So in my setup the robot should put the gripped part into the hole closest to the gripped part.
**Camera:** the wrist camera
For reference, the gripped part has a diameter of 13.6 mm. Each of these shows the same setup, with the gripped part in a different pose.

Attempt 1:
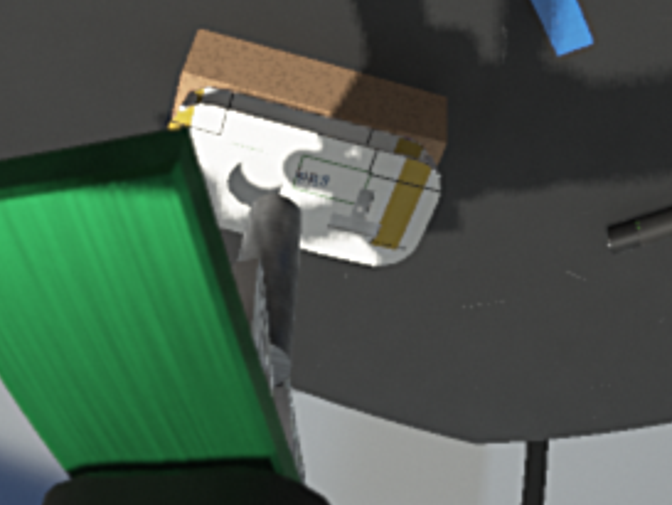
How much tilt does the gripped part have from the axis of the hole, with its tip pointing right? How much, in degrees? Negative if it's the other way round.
+1
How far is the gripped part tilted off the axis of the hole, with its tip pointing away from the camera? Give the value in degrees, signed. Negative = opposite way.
0
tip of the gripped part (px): (275, 216)

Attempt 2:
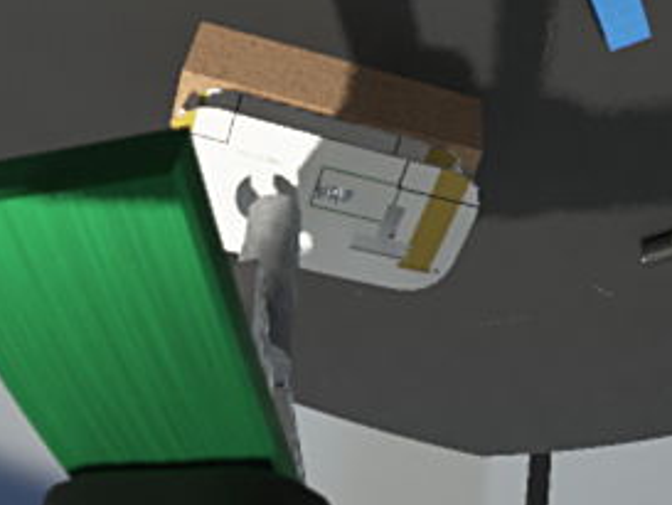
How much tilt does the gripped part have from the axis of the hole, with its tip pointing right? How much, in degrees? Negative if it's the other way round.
+1
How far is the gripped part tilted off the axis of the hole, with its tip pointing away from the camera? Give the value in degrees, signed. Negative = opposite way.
-1
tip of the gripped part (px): (275, 216)

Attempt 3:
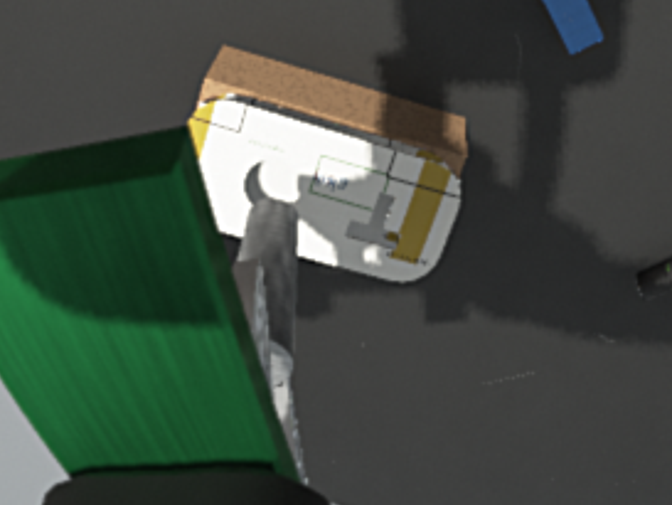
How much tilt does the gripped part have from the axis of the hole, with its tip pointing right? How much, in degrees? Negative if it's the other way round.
-6
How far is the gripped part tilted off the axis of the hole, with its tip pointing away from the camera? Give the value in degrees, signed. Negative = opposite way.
-10
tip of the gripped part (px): (272, 220)

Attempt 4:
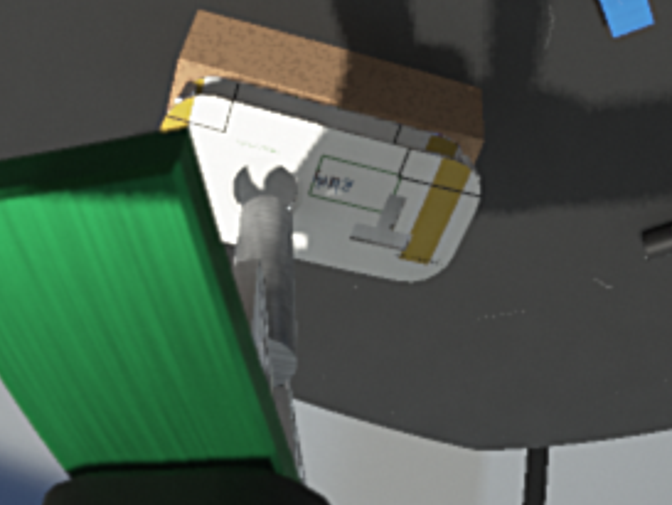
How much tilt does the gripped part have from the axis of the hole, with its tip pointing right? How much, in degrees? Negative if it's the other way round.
-2
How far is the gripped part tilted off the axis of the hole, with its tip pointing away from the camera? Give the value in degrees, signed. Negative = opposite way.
+1
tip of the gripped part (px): (266, 218)

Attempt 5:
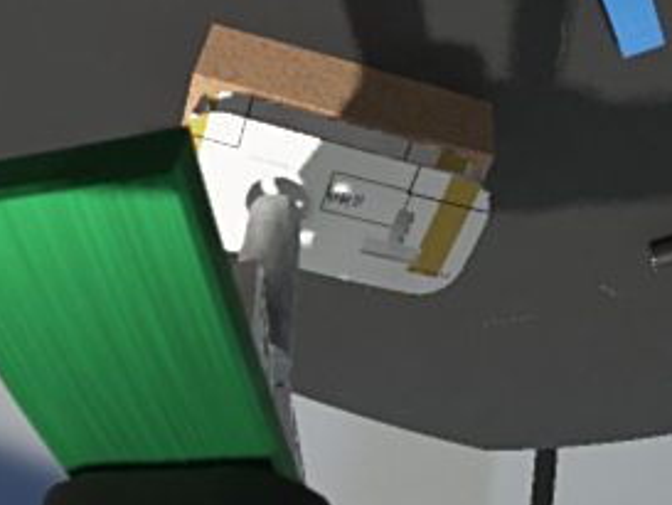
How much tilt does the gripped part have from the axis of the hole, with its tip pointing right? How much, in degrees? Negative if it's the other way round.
0
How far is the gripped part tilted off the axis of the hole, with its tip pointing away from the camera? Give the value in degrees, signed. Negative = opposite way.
0
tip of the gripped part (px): (275, 216)

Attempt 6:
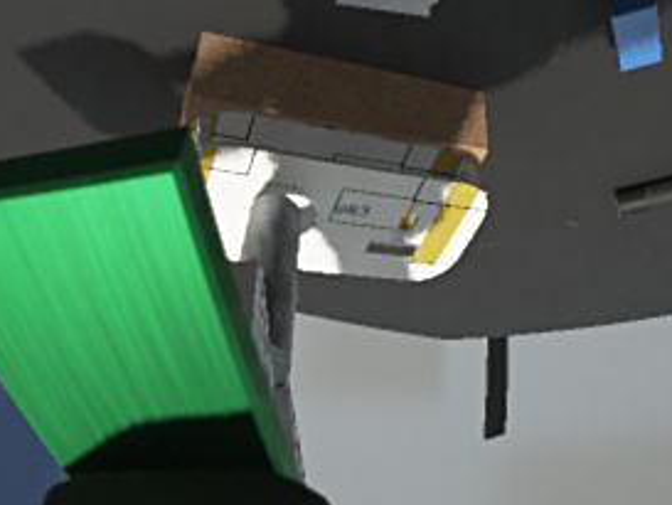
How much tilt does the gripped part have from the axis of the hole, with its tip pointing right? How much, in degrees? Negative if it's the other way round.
+7
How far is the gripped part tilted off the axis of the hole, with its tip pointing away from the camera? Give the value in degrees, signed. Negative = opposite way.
+12
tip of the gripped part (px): (275, 216)

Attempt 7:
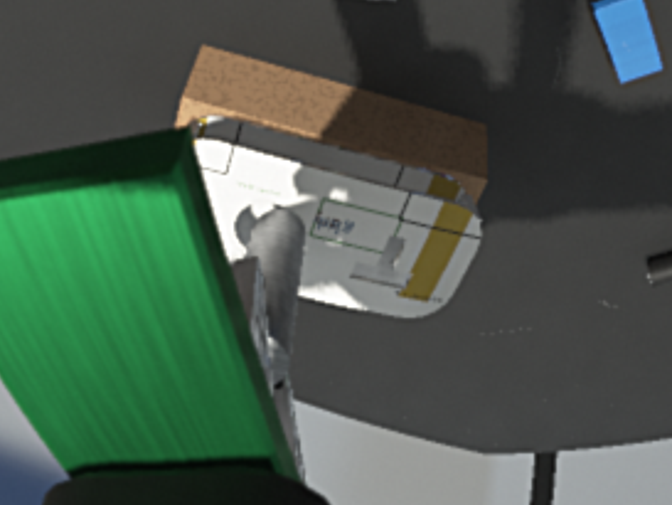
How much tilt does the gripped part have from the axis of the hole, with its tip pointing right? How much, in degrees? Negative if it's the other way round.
+2
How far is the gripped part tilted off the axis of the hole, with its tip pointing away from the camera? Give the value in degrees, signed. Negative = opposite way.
+6
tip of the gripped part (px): (279, 232)

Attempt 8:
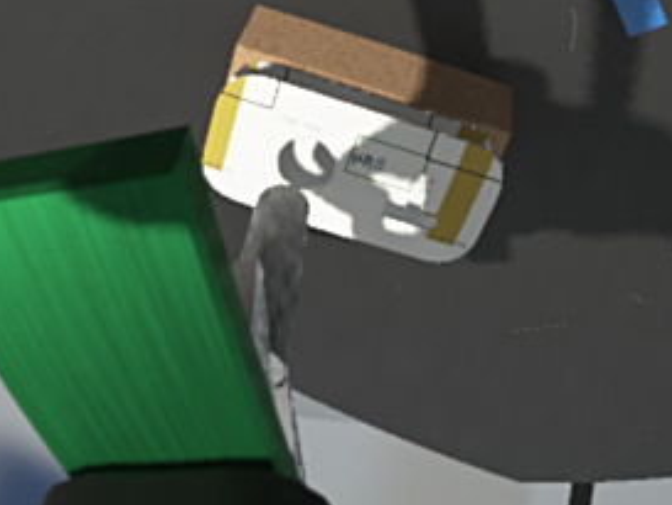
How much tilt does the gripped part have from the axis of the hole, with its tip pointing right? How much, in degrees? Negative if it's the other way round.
-5
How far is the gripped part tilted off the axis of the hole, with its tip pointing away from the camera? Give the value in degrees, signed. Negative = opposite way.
-6
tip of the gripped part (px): (283, 206)
